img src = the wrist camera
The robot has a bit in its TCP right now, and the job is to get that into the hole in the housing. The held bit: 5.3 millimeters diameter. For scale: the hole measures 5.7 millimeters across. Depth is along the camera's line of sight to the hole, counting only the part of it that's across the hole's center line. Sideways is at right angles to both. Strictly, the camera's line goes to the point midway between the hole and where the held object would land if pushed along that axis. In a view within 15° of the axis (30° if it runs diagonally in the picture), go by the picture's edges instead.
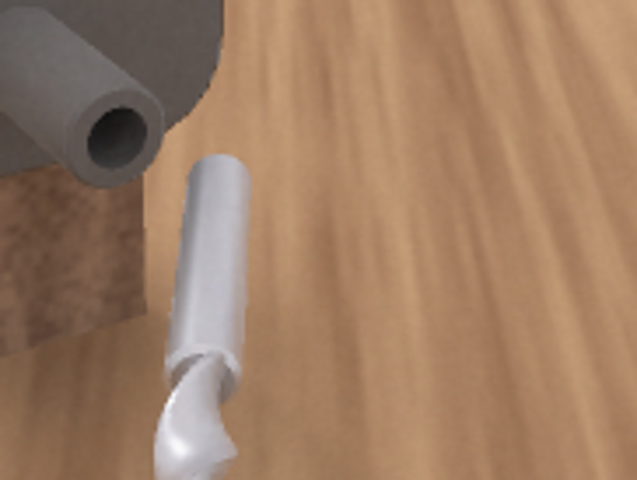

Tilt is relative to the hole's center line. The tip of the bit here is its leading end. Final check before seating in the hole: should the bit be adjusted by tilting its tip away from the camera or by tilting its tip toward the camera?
It should be adjusted by tilting its tip 25° toward the camera.
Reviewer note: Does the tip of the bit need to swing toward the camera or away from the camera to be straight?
The tip needs to swing 25° toward the camera.
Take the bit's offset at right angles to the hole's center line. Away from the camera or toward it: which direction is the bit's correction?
Toward the camera.
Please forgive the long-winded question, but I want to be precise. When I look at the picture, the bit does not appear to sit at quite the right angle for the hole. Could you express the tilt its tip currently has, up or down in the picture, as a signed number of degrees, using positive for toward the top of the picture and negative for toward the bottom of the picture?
+21°
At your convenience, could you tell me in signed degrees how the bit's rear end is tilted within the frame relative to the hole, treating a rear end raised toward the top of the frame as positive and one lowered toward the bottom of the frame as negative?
-21°
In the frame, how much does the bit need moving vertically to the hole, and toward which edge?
2.7 mm, toward the bottom edge
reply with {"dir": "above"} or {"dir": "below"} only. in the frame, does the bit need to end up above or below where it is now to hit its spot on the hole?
{"dir": "below"}
